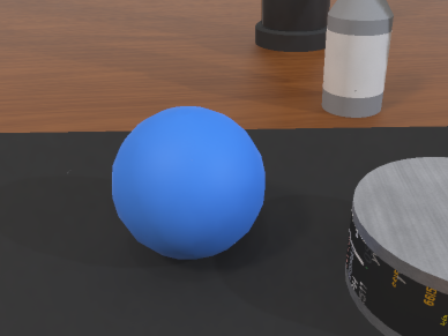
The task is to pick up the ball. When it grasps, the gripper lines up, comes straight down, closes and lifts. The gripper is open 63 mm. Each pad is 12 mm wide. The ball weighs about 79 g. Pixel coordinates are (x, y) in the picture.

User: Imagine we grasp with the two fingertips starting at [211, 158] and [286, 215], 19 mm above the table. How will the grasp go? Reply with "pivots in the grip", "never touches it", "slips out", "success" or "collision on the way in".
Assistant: slips out
